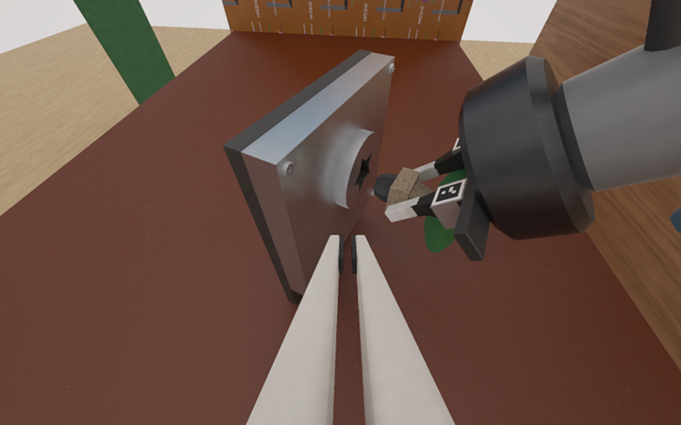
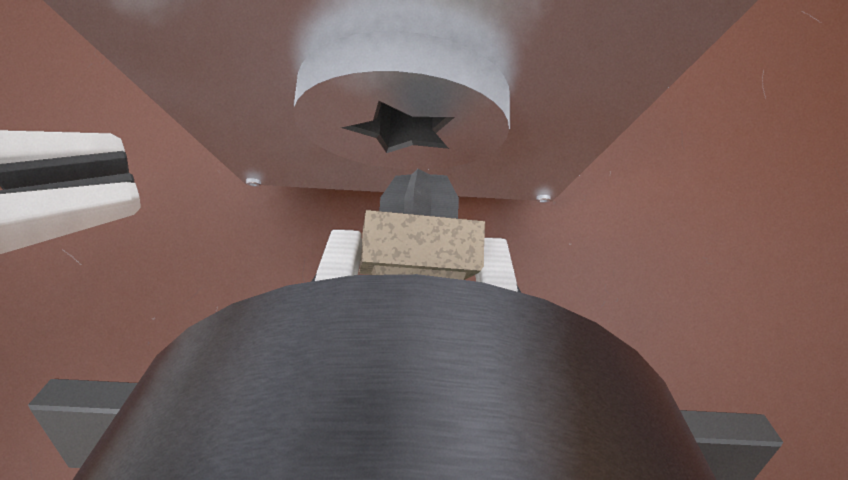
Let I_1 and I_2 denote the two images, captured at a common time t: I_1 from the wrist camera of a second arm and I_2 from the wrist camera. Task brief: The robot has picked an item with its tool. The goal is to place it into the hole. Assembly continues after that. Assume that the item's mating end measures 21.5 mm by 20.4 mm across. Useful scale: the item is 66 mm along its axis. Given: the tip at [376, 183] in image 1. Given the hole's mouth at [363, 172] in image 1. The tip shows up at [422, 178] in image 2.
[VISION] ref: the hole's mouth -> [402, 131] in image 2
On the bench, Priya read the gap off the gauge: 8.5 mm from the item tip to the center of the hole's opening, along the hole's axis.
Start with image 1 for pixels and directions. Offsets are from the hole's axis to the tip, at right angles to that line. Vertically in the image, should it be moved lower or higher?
Higher

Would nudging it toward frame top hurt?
No

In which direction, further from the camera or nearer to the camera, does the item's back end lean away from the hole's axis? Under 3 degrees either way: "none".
none

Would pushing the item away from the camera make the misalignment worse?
Yes

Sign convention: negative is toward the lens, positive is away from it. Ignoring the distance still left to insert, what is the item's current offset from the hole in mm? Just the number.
12.2

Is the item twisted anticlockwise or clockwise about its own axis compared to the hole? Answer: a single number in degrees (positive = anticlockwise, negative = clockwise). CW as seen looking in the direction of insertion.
-8
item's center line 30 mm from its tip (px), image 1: [415, 196]
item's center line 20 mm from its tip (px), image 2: [418, 248]
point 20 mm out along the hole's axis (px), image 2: [397, 205]
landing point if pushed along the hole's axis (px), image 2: [423, 150]
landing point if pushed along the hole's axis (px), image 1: [365, 180]
